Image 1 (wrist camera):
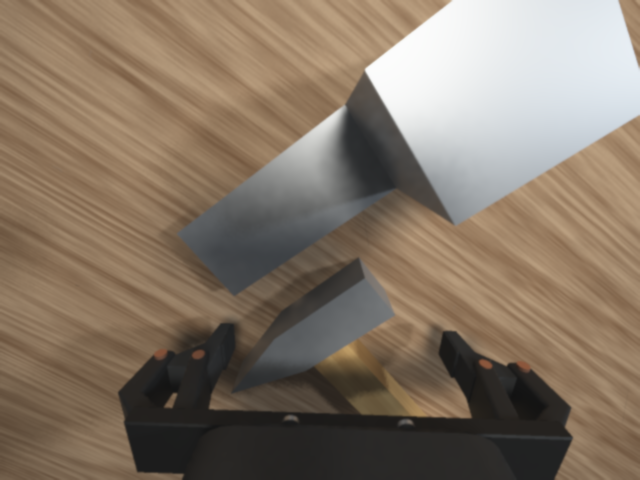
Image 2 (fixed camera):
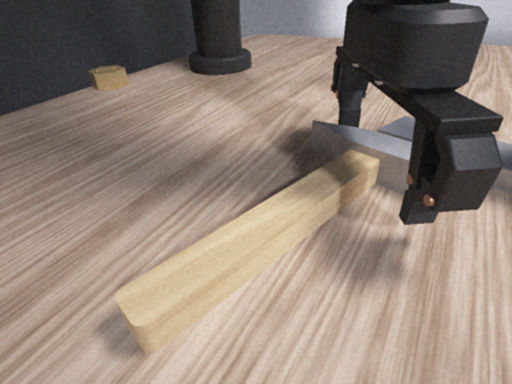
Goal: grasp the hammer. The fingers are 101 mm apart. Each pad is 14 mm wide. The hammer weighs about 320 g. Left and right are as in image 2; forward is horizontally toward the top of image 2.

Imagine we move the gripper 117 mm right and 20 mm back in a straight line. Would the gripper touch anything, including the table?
Yes
